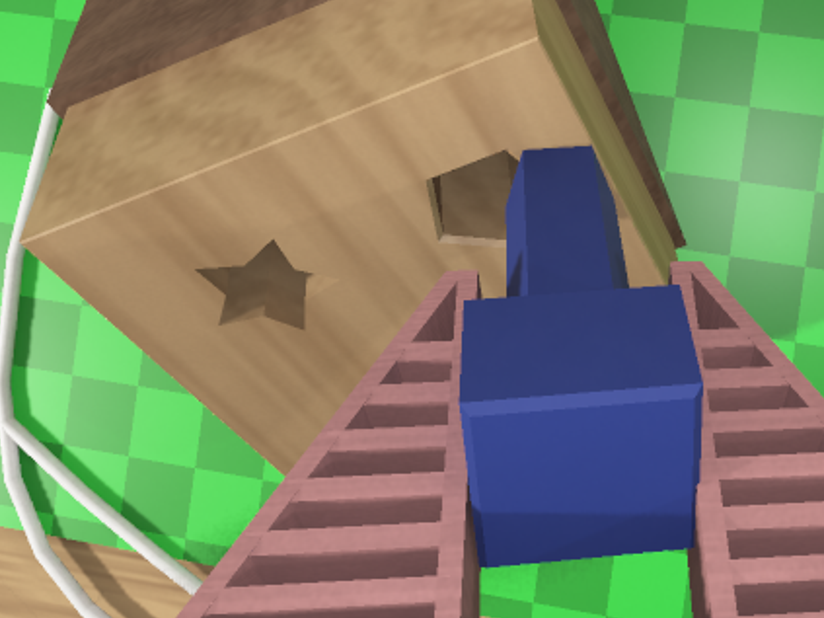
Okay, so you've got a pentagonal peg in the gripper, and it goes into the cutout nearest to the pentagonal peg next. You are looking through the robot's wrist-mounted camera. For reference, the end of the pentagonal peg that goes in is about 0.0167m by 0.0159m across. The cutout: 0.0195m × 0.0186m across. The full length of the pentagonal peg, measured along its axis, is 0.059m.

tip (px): [559, 187]
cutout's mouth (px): [491, 204]
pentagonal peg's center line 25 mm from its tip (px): [568, 289]
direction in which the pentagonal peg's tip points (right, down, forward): [-0.10, -0.50, 0.86]
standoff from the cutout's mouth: 1.7 mm
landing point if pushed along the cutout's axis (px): [558, 180]

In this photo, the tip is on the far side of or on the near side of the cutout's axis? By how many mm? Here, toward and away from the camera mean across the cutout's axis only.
3.1 mm to the near side

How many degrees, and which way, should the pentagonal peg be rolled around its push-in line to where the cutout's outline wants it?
20.2° counterclockwise.

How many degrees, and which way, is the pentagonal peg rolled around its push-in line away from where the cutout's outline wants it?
20.2° clockwise.

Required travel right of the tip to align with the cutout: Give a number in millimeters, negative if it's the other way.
-10.6

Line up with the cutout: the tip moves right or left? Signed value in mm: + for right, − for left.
-10.6

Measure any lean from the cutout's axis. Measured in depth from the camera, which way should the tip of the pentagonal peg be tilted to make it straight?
Toward the camera

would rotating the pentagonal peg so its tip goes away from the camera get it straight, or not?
no

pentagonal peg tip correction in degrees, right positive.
-3.0
